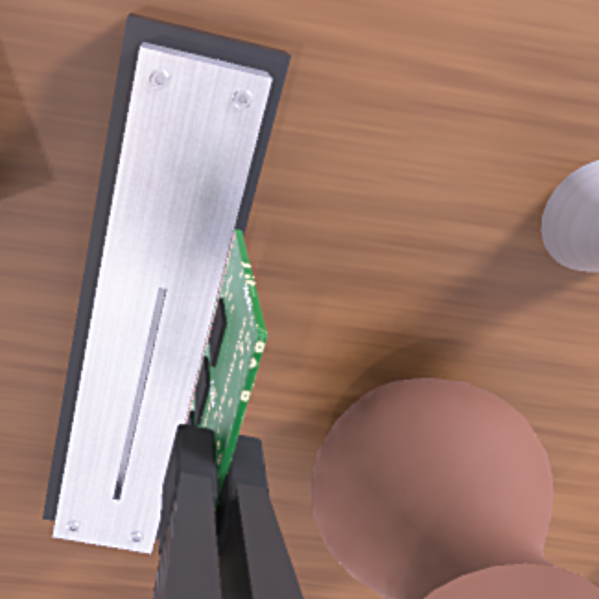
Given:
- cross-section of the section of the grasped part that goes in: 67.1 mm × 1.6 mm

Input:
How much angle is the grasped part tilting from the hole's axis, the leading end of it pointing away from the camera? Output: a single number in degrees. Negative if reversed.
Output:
-0.3
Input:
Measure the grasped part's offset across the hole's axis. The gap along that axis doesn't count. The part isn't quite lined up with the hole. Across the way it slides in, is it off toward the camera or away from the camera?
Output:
toward
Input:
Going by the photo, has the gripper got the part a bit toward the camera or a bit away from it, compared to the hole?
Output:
A bit toward the camera, 23 mm.
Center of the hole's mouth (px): [137, 401]
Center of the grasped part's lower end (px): [202, 365]
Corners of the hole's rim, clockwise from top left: [158, 289], [166, 291], [120, 498], [113, 497]
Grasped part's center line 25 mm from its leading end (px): [206, 421]
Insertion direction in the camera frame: [-0.01, -0.47, 0.89]
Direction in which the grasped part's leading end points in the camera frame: [-0.02, -0.47, 0.88]
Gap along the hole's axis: 23 mm
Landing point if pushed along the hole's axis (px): [201, 325]
